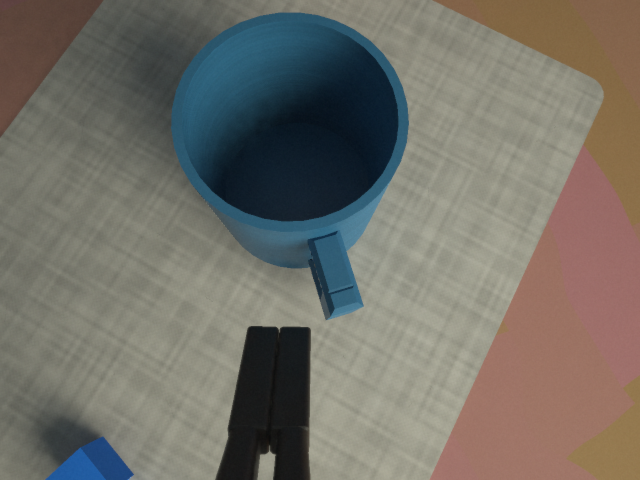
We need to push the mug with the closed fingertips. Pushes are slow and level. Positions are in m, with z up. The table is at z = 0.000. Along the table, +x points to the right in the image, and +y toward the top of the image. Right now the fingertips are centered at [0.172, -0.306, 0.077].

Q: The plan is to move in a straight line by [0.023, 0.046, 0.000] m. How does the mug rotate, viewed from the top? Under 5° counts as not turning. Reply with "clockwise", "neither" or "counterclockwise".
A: counterclockwise
